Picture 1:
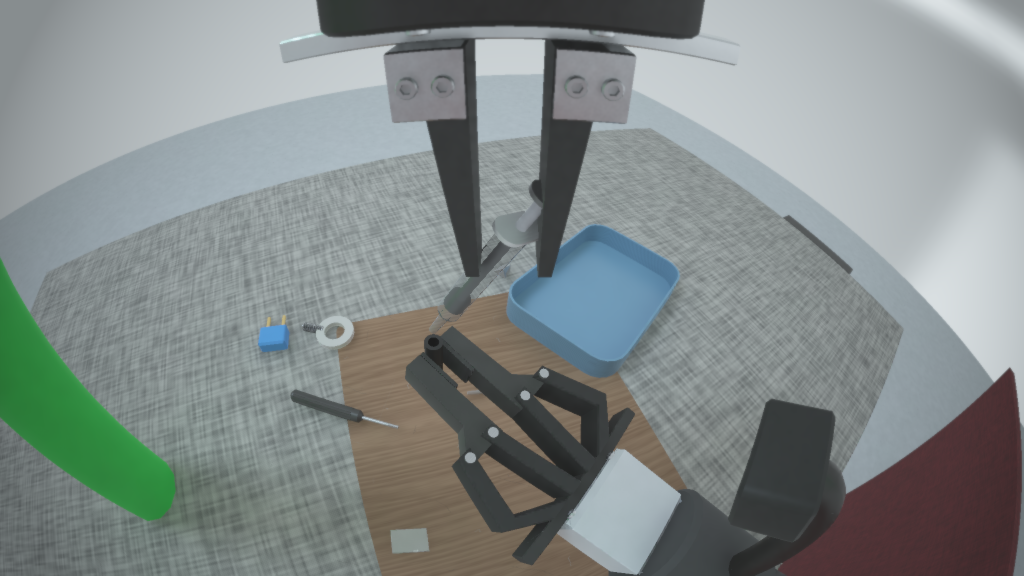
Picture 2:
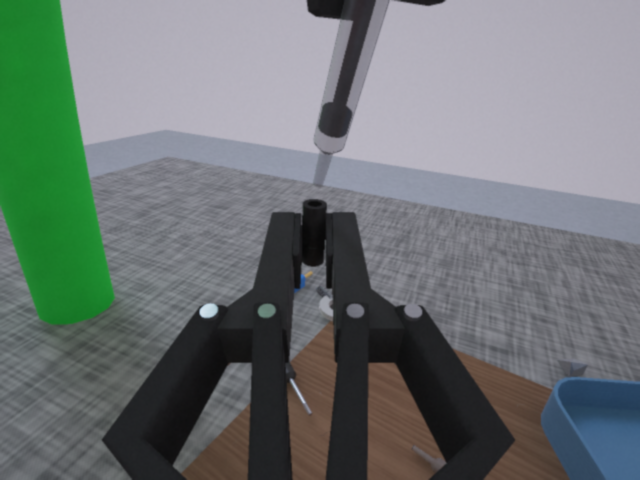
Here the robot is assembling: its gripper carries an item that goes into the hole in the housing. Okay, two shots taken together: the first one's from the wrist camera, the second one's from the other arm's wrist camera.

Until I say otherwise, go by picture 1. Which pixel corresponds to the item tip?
(432, 330)
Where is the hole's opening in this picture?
(433, 342)
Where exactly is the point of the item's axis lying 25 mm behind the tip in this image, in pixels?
(456, 301)
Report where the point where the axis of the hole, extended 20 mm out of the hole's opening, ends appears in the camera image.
(433, 313)
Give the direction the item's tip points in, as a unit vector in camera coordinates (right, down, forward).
[-0.52, 0.52, 0.68]
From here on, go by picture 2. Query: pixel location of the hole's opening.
(314, 203)
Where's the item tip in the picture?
(317, 183)
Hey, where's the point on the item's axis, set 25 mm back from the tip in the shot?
(334, 121)
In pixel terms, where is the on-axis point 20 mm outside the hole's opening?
(316, 147)
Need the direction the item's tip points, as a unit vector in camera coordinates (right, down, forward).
[-0.20, 0.61, 0.77]
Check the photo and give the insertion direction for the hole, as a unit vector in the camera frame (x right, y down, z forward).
[-0.04, 0.87, 0.50]
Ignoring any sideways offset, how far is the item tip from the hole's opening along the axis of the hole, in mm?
7.0 mm
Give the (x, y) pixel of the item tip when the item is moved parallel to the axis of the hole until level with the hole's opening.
(317, 202)
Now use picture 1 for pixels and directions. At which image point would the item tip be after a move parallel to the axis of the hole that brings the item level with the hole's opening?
(433, 339)
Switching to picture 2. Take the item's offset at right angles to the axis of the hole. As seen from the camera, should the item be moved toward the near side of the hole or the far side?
near
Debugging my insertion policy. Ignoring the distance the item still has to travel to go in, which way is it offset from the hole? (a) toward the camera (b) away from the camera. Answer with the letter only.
b
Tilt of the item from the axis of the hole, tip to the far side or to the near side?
Far side
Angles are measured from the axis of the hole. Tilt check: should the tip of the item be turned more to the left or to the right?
right
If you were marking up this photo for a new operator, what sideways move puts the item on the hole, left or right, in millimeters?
Left, 0.9 mm
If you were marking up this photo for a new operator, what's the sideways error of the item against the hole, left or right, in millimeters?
Right, 0.9 mm
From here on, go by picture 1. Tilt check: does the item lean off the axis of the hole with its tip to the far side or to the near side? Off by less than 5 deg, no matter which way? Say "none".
Far side
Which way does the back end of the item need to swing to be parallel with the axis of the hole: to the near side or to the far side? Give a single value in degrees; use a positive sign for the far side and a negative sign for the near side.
9
